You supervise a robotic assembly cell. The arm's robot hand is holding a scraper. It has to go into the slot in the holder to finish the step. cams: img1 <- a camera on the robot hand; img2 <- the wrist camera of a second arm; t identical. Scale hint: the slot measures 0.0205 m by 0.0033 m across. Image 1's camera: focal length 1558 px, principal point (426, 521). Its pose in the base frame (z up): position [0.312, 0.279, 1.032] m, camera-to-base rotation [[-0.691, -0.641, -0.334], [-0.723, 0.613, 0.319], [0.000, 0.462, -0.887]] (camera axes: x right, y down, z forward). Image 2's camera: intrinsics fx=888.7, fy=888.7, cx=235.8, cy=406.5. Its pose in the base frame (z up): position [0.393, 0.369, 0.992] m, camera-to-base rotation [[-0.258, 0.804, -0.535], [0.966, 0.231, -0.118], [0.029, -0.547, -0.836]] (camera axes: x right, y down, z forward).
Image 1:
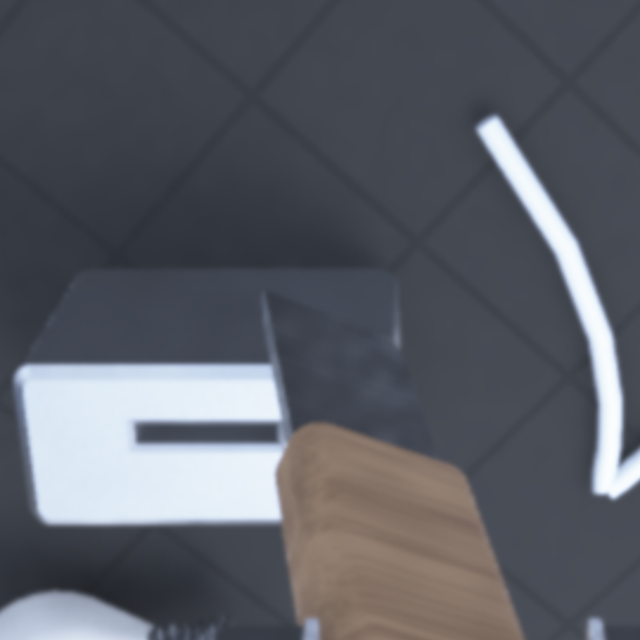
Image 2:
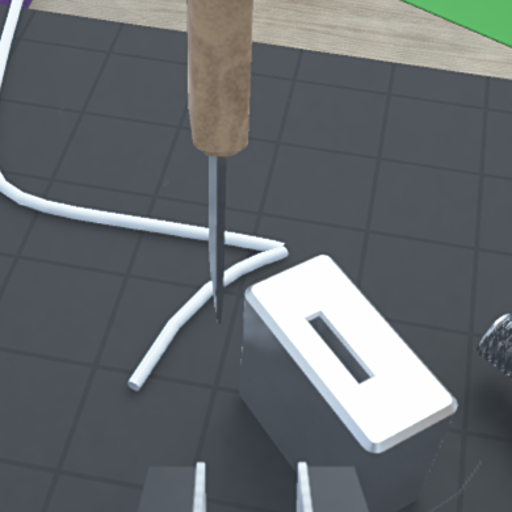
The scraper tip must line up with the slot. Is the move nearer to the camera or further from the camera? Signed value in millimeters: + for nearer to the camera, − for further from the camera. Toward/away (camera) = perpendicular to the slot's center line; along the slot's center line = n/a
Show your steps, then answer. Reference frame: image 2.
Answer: Image 2: tip at (215, 296), slot at (339, 346)
Image 1: tip at (328, 317), slot at (205, 435)
Let g be the gap along the axis, d the offset away from image 2's camera, and s the offset to the right in image 2
s ≈ -28.7 mm
In image 2 it looks 5.4 mm out along the axis: 0.61 g + 0.78 d + 0.09 s = 5.4
In image 1 it looks 10.6 mm across the axis (right is positive): 0.95 d - 0.32 s = 10.6
Solving: g = 11.2 mm, d = 1.5 mm
So: 1.5
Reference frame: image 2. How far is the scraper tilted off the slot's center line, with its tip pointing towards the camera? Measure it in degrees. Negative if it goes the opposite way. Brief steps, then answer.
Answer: If it were straight, the scraper would be seen about 40° from end-on
It's seen about 51° from end-on
Its rear end leans 51 - 40 = 11° further from the camera, so its tip points nearer to the camera
So: 11
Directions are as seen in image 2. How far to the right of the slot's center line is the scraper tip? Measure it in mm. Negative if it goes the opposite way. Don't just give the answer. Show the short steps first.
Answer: Tip at (215, 296), slot at (339, 346)
Gap along the axis ≈ 11.1 mm
Pushed straight in, it lands at (215, 328)
Its miss has a component of 125.4 px to the left
Scale that way ≈ 4.38 px/mm
Offset = 125.4 / 4.38 = 28.6 mm
So: -28.6
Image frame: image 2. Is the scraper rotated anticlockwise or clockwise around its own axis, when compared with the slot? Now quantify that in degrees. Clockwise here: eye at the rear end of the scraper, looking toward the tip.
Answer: Clockwise, 26 degrees
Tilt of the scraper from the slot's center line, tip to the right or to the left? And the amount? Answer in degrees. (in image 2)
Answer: Right, 1 degree
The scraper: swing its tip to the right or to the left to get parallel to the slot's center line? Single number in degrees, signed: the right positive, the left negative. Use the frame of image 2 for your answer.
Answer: -1
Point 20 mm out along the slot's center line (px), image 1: (186, 499)
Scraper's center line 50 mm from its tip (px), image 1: (384, 527)
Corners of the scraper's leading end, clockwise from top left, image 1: (264, 290), (393, 338), (390, 343), (261, 295)
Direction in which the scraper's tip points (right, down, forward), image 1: [-0.17, -0.54, 0.83]
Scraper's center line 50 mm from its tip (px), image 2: (217, 76)
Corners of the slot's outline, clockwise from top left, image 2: (308, 318), (320, 313), (371, 375), (359, 381)
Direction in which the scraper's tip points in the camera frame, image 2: [-0.02, 0.70, 0.72]
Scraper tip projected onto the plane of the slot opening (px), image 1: (333, 288)
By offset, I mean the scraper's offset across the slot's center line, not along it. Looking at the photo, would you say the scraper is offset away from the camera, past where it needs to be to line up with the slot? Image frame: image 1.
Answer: No
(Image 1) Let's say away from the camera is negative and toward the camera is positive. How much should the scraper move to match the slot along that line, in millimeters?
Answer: -25.9 mm
